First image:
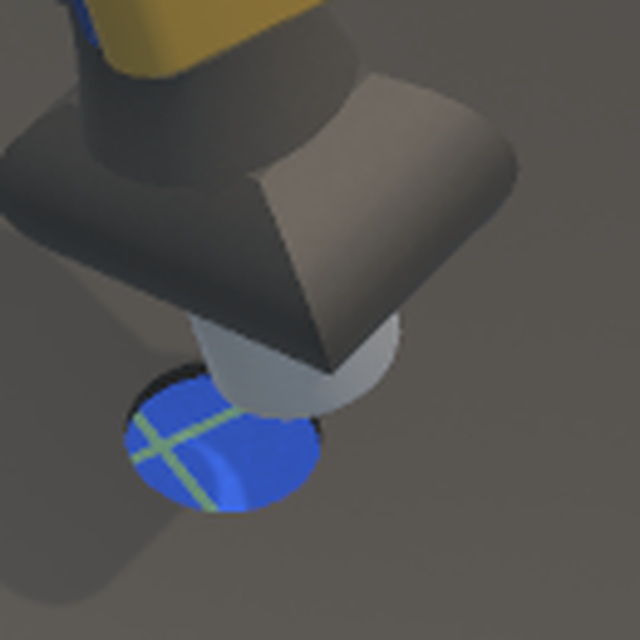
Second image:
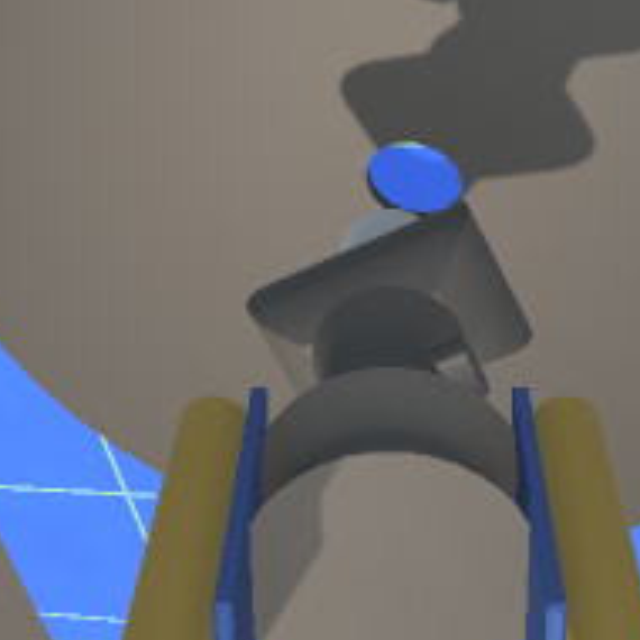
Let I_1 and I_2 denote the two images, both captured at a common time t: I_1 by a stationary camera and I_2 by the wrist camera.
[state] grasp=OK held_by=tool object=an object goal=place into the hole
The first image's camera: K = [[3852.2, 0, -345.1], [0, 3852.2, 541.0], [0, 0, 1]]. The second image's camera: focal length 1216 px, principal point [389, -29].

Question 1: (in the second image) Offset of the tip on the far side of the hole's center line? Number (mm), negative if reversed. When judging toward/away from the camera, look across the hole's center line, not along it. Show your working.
The second image: tip at [389, 250], hole at [413, 182]
The first image: tip at [306, 353], hole at [223, 434]
Let g be the gap along the axis, d the offset away from the second image's camera, and s the offset to the right in the second image
s ≈ -0.4 mm
In the second image it looks 9.7 mm out along the axis: 0.66 g + 0.76 d = 9.7
In the first image it looks 5.2 mm across the axis (right is positive): 0.98 d - 0.21 s = 5.2
Solving: g = 8.7 mm, d = 5.2 mm
So: 5.2

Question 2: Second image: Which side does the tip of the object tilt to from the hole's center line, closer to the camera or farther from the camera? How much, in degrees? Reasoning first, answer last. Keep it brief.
If it were straight, the object would be seen about 44° from end-on
It's seen about 29° from end-on
Its rear end leans 44 - 29 = 15° closer to the camera, so its tip points farther from the camera
So: farther, 15 degrees

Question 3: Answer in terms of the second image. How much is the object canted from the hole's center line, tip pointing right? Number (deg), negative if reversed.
-9
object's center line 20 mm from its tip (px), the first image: [234, 140]
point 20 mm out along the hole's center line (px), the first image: [237, 247]
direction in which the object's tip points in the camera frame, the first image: [0.35, 0.66, 0.66]
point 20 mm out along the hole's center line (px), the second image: [383, 282]
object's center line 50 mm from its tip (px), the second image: [389, 509]
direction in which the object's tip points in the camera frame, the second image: [0.00, -0.28, 0.96]
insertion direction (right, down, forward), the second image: [0.21, -0.49, 0.85]
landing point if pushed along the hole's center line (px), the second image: [402, 208]
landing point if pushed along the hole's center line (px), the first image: [298, 432]

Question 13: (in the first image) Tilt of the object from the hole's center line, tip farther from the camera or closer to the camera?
closer

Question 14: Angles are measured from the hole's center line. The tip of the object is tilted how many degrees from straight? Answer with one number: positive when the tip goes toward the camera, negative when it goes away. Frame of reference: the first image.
+5°

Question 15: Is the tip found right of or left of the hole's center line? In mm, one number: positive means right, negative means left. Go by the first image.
5.2

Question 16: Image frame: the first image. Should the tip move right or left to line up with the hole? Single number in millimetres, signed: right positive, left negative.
-5.2
